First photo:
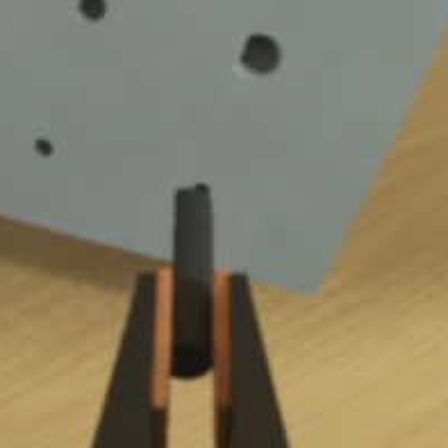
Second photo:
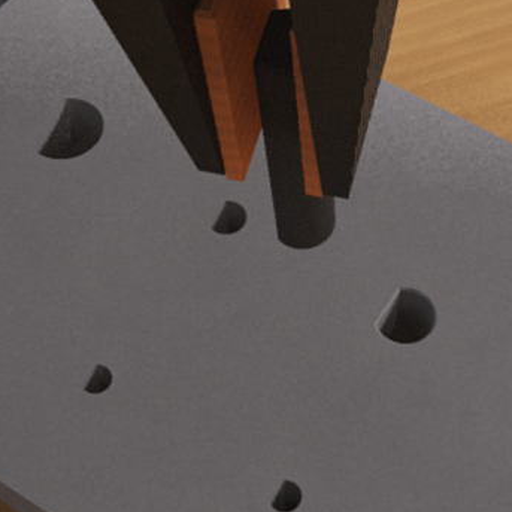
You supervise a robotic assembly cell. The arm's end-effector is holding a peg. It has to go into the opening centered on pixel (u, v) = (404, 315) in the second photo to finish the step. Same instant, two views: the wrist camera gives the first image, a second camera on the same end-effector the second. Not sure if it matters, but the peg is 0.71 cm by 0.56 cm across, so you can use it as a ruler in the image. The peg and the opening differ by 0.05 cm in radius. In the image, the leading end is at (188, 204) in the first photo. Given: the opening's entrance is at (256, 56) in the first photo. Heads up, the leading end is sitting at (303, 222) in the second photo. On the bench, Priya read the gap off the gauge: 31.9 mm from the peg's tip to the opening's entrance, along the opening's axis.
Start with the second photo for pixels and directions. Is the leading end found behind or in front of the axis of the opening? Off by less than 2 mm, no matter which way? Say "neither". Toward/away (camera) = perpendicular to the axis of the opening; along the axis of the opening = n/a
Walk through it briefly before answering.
The second photo: leading end at (303, 222), opening at (404, 315)
The first photo: leading end at (188, 204), opening at (256, 56)
Let g be the gap along the axis, d the offset away from the second photo's camera, and s the offset to the right in the second photo
s ≈ -12.9 mm
In the second photo it looks 8.4 mm out along the axis: 0.46 g + 0.89 d + 0.08 s = 8.4
In the first photo it looks 20.2 mm out along the axis: 0.47 g - 0.88 d = 20.2
Solving: g = 31.9 mm, d = -5.9 mm
So: In front
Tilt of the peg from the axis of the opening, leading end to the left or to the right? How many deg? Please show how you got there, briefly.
Leading end at (303, 222)
30 mm back along its center line: (286, 55)
If it were straight, that would be at (300, 42)
The difference has a component of 12.5 px to the left
At about 11.49 px/mm, that's 12.5 / 11.49 = 1.1 mm
Its tail end leans asin(1.1 / 30) = 2° that way, so its leading end points to the right
So: 2 degrees right
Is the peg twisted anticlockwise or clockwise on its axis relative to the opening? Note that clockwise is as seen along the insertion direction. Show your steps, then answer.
Across its leading end, its midline runs from (278, 217) to (328, 227)
Matched to the opening, that would run from (281, 210) to (324, 233)
So it's rolled about 19° anticlockwise
So: Anticlockwise
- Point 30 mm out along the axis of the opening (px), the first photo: (270, 152)
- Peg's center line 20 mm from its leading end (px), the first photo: (186, 297)
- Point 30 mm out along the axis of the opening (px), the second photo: (421, 195)
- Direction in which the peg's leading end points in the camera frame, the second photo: [0.00, 0.52, 0.85]
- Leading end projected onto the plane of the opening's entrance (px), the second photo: (305, 348)
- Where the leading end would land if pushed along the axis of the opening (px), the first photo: (185, 96)
